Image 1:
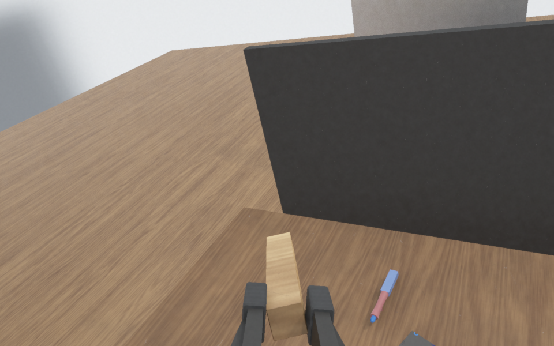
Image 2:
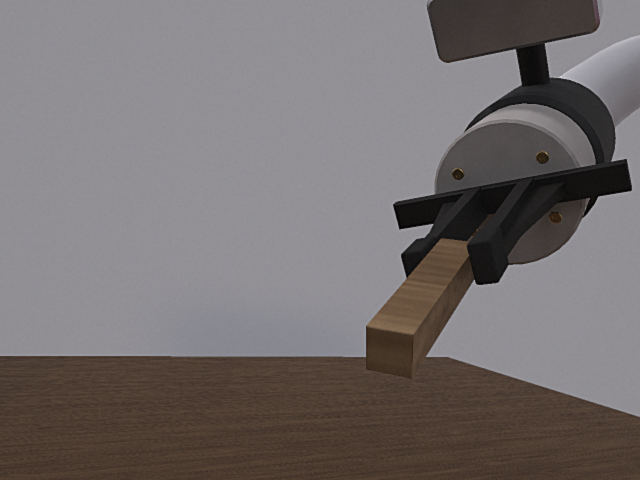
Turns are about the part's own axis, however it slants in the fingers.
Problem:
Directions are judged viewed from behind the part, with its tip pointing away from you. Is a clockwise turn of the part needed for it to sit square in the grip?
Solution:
yes

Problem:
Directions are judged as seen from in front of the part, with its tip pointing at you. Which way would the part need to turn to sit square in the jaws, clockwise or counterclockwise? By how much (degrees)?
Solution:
counterclockwise, 16.3 degrees

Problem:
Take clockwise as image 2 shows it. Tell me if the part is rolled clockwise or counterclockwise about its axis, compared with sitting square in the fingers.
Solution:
clockwise
